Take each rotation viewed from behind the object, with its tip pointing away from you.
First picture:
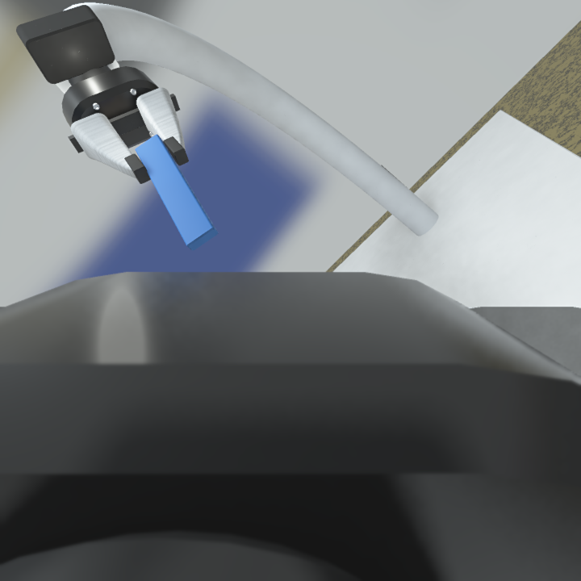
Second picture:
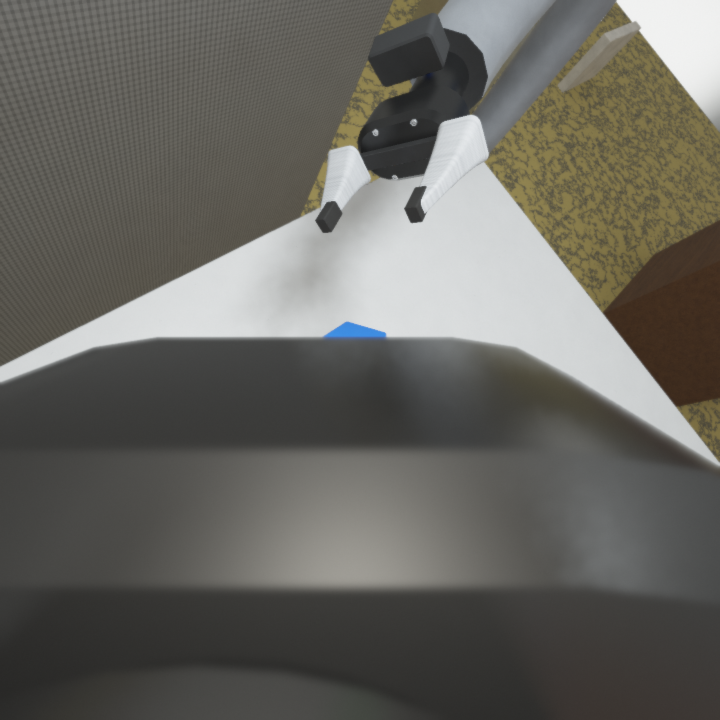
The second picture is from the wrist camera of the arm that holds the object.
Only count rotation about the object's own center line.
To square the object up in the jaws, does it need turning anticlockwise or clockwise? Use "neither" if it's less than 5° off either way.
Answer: Anticlockwise
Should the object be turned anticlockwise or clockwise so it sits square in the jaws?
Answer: Anticlockwise
